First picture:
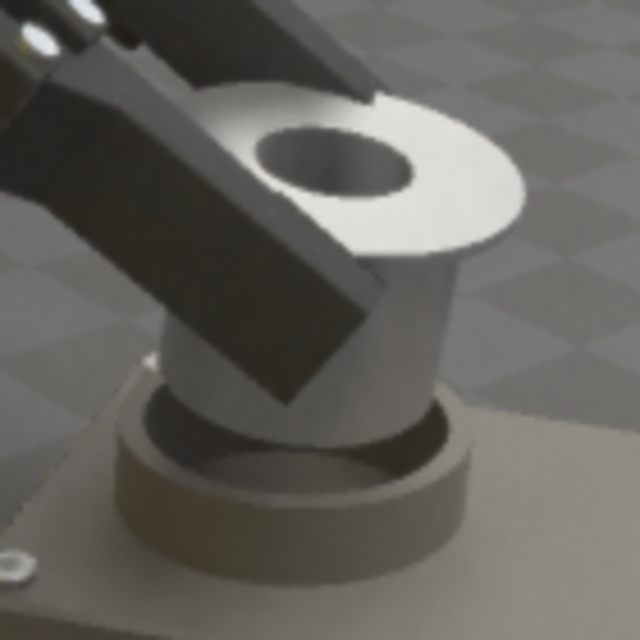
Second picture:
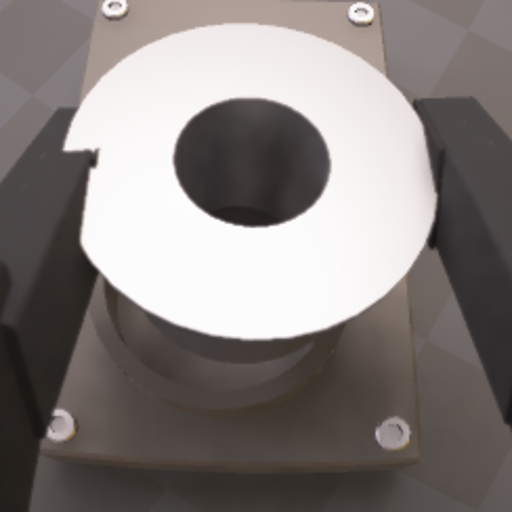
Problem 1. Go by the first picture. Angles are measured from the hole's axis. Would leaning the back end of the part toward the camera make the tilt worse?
Yes
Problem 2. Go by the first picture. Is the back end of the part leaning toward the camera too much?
Yes
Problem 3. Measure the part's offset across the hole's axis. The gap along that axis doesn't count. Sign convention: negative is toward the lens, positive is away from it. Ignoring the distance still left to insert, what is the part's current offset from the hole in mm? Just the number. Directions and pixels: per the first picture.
-4
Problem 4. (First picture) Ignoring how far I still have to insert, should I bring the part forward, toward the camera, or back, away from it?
I should bring it back.
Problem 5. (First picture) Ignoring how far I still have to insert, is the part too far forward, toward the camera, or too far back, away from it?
It's too far forward.
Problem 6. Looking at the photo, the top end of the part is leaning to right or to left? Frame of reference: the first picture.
right
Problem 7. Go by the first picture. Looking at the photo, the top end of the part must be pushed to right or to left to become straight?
left
